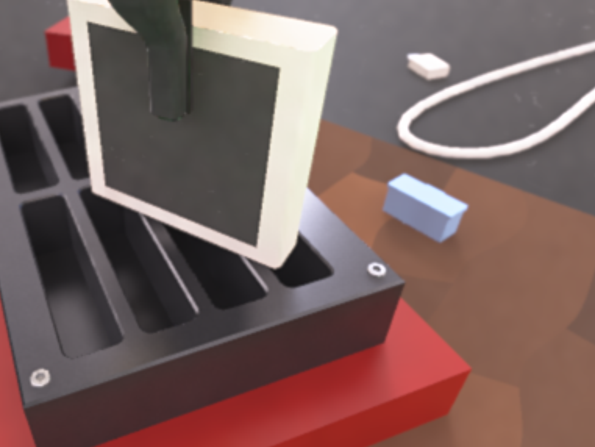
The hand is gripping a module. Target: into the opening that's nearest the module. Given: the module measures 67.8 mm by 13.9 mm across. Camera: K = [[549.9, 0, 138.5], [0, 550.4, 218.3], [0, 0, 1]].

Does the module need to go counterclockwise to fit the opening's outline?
No
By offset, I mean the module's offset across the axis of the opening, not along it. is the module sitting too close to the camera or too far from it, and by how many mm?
too far from the camera, 4 mm
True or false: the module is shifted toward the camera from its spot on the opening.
False
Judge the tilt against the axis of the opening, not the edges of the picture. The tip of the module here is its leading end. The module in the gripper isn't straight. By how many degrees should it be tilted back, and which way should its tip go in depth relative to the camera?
2°, tip toward the camera
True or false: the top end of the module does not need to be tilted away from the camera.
False
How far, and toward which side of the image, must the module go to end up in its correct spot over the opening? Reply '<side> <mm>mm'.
right 2mm
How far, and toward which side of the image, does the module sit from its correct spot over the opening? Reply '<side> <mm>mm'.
left 2mm
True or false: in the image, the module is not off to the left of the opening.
False
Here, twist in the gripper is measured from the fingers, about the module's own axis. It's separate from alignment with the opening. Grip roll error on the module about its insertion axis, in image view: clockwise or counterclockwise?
clockwise
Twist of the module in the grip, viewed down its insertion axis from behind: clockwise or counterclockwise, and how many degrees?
Clockwise 6°
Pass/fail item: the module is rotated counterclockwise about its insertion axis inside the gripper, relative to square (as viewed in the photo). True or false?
False
